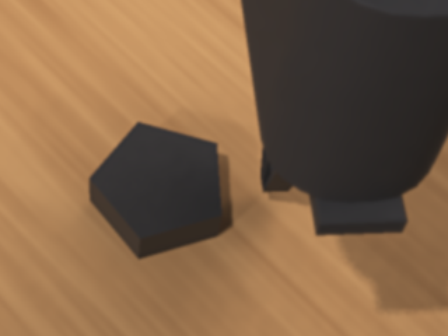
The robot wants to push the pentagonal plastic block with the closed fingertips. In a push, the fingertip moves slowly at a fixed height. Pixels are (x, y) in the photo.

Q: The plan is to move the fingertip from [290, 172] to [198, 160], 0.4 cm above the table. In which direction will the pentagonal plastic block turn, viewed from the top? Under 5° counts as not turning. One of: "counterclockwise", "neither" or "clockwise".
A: counterclockwise
